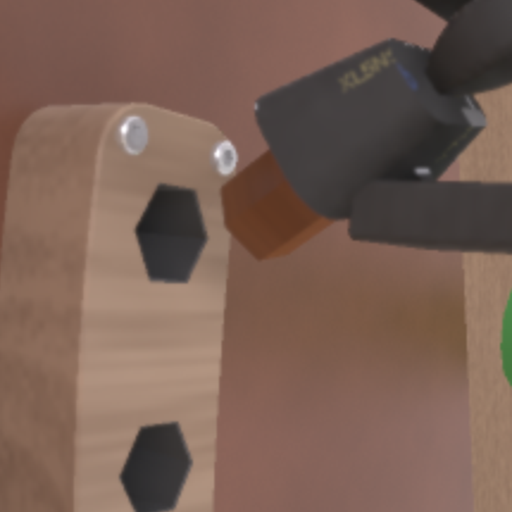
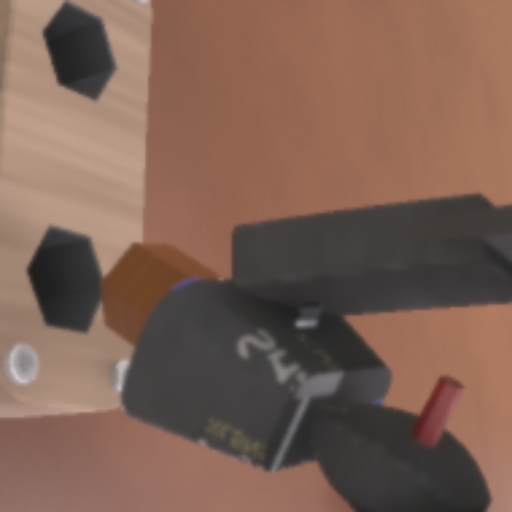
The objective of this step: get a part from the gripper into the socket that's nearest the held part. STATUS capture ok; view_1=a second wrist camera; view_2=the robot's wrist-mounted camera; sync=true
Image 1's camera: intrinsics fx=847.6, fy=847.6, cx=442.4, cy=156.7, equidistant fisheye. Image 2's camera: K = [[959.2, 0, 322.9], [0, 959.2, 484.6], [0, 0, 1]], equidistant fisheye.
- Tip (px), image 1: (251, 223)
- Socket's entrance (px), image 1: (173, 234)
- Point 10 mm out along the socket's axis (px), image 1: (221, 238)
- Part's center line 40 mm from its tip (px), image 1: (461, 69)
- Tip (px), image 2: (135, 282)
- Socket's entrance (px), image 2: (68, 279)
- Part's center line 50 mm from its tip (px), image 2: (419, 478)
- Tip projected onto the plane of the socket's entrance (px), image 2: (61, 295)
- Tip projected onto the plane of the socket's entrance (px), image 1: (180, 218)
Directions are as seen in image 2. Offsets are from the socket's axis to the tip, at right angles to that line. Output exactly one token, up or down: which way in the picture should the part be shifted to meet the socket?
up
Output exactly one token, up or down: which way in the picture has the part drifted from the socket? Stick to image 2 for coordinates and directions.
down
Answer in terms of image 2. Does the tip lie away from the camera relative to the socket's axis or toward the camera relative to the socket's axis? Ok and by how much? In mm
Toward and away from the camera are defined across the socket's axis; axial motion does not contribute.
Toward, 2 mm
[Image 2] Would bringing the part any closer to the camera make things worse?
Yes
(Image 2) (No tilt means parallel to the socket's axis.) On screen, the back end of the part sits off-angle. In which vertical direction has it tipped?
Down
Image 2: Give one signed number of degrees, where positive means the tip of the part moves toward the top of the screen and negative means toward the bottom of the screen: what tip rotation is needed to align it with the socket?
-33
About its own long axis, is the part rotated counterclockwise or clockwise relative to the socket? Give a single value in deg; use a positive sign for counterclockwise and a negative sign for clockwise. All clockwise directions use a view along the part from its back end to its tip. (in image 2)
10
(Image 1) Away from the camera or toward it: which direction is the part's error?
Away from the camera.
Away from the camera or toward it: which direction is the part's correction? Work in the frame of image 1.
Toward the camera.
